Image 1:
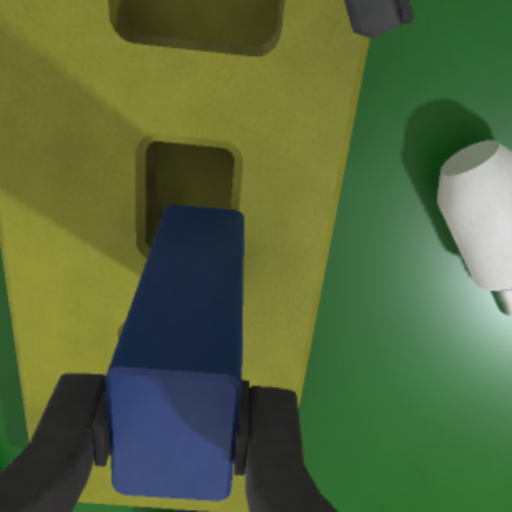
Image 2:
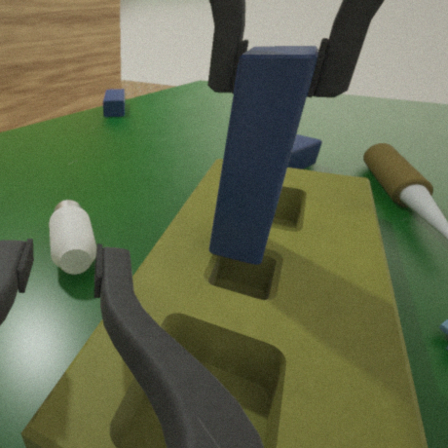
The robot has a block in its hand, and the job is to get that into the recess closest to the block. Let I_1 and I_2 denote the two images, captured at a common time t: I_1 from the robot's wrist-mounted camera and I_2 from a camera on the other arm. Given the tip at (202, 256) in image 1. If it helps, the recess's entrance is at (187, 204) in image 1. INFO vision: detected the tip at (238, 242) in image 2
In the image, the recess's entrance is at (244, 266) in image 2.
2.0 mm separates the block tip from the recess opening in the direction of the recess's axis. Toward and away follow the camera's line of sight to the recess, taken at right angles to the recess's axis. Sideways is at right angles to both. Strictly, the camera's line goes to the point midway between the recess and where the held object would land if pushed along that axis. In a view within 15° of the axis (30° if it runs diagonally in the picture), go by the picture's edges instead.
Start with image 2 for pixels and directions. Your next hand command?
Shift the block 4 mm to the right and 12 mm nearer to the camera. Then push it straight in.

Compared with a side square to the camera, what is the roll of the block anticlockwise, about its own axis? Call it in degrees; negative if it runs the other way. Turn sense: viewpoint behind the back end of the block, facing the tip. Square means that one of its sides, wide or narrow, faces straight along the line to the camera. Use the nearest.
-4

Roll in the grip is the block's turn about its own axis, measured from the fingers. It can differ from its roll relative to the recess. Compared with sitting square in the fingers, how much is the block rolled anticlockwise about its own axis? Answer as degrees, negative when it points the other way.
0
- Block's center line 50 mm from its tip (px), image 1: (183, 374)
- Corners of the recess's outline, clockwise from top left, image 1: (144, 142), (235, 151), (225, 260), (144, 252)
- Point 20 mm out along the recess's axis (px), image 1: (179, 237)
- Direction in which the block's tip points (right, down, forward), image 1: [0.01, -0.56, 0.83]
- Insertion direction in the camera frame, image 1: [0.01, -0.56, 0.83]
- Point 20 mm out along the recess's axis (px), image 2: (255, 220)
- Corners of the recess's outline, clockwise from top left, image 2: (224, 241), (278, 254), (269, 298), (207, 279)
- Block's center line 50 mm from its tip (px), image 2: (267, 113)
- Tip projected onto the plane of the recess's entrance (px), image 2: (238, 246)
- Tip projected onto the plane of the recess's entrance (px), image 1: (202, 252)

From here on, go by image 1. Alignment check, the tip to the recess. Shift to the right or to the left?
Left

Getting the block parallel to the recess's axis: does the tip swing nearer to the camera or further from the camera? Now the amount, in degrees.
0°
